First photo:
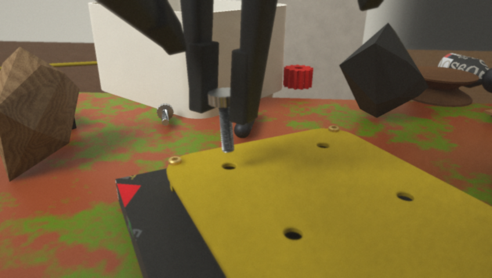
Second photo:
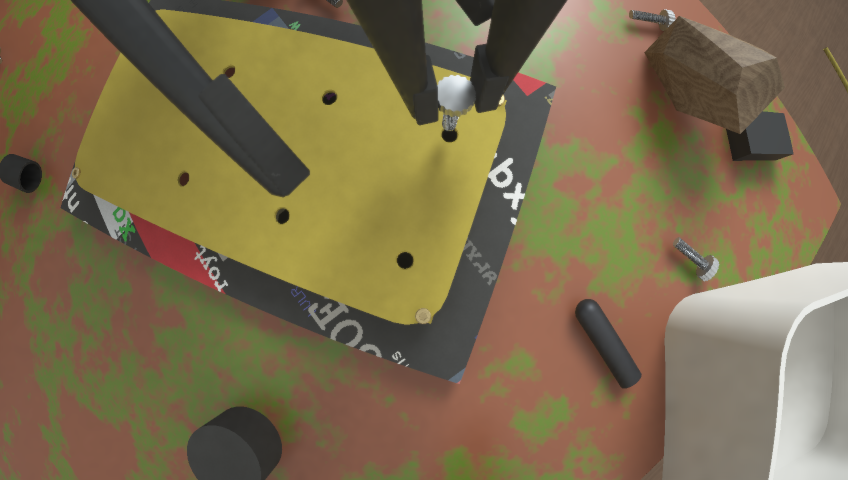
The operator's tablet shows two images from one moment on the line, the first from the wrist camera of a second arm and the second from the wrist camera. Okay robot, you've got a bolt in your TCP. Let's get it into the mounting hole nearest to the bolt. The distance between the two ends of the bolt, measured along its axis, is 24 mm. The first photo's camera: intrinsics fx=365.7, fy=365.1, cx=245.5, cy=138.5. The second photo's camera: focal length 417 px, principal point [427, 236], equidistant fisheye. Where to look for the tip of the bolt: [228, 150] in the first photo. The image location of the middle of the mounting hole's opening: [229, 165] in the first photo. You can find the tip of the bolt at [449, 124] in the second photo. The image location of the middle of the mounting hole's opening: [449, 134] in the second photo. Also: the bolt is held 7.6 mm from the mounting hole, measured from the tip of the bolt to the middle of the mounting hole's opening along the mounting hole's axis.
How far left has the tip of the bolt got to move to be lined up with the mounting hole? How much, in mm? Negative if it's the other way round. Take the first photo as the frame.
-0.4

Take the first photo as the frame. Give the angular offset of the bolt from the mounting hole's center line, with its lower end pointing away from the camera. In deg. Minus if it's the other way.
0

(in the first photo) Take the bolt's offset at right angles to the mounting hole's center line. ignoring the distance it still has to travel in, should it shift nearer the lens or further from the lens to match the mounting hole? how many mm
further from the lens, 1.1 mm

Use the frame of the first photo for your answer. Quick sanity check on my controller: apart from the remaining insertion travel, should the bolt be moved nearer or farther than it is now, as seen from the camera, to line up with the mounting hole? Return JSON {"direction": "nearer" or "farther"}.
{"direction": "farther"}

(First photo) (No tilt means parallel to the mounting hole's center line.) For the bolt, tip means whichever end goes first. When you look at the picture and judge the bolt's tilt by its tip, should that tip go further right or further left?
The tip should go further left.

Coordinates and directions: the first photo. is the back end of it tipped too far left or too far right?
left
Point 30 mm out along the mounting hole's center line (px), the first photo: [228, 94]
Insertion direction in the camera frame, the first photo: [-0.01, 0.91, 0.41]
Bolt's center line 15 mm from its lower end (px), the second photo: [453, 105]
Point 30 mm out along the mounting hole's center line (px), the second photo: [454, 101]
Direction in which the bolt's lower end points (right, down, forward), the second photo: [-0.03, 0.13, 0.99]
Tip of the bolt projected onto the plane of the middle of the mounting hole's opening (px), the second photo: [448, 131]
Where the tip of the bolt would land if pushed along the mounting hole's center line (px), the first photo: [228, 167]

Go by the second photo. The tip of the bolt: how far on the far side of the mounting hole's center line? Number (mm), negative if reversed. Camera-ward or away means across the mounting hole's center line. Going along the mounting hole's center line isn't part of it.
+1.0

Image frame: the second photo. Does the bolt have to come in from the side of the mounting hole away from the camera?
Yes
